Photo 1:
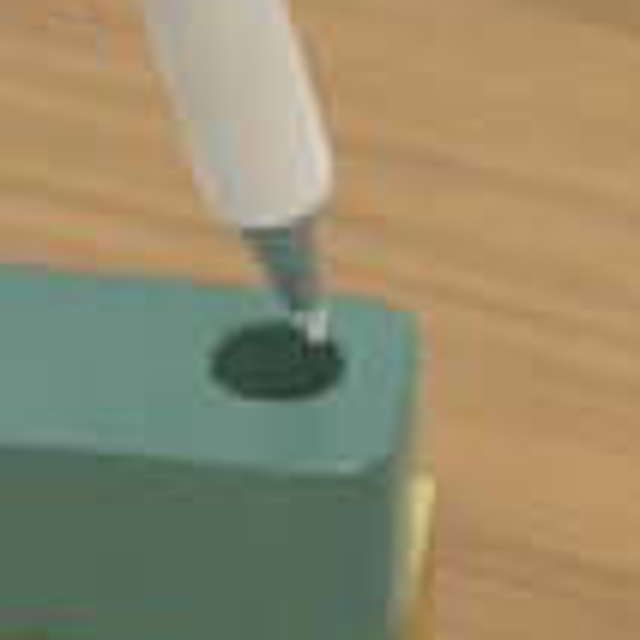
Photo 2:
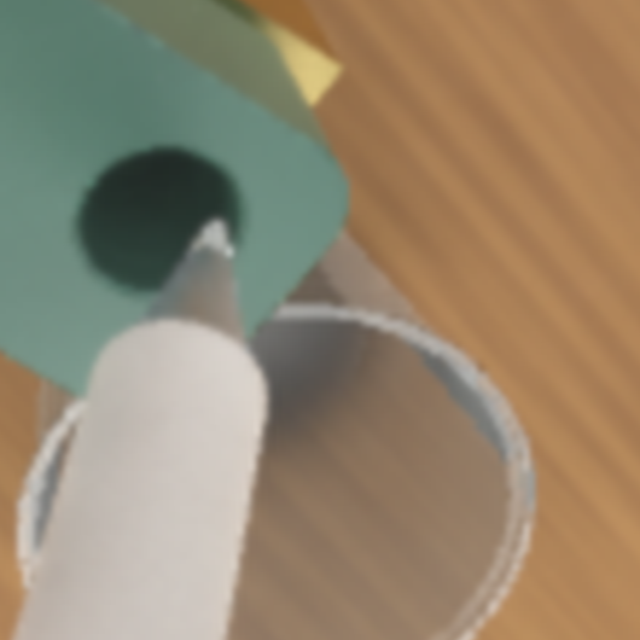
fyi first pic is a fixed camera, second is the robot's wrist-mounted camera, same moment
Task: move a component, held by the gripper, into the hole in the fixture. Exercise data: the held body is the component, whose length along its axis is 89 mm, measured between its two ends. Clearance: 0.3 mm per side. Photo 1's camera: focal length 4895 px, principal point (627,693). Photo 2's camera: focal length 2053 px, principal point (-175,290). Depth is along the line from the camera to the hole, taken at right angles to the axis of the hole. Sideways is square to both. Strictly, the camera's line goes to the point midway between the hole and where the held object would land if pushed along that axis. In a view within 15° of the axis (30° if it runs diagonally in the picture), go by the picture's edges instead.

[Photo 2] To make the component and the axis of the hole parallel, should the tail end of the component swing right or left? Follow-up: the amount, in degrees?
Right, 16.8°
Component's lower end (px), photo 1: (317,338)
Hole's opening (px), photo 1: (277,358)
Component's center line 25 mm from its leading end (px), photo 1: (268,182)
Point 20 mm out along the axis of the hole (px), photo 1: (277,207)
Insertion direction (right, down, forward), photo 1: [-0.05, 0.76, 0.65]
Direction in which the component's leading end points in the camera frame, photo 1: [0.15, 0.60, 0.78]
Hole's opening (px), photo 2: (160,224)
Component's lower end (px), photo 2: (216,228)
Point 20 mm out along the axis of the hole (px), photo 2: (195,335)
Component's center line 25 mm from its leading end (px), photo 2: (178,389)
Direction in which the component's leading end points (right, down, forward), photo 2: [0.27, -0.54, 0.79]
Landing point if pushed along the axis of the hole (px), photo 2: (214,222)
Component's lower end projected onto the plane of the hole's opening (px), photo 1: (317,346)
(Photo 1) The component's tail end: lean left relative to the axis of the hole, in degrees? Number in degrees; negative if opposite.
+12.0
